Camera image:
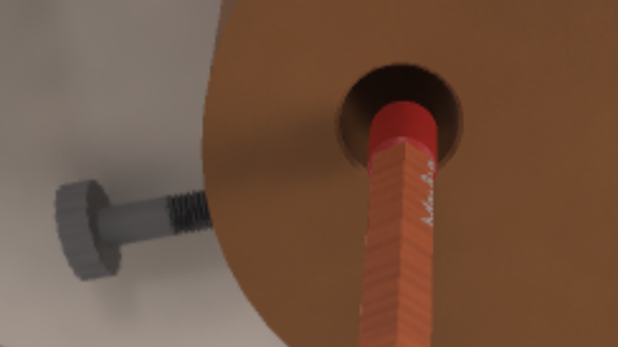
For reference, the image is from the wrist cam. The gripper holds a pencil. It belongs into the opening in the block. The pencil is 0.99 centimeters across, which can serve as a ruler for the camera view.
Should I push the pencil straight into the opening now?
No. Swing the pencil's rear end 2.1 degrees right, pivoting on its leading end. Then guide it straight in.
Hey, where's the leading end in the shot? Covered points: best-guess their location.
(403, 129)
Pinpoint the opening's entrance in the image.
(399, 125)
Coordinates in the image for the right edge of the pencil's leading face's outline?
(430, 129)
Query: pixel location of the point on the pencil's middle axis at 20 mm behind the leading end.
(400, 205)
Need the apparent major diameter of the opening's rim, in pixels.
120
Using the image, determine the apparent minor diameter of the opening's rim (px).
112
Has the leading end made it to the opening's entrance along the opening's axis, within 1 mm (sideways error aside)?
yes
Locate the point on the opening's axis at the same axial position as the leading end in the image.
(399, 126)
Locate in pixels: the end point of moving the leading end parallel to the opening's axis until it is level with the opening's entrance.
(403, 128)
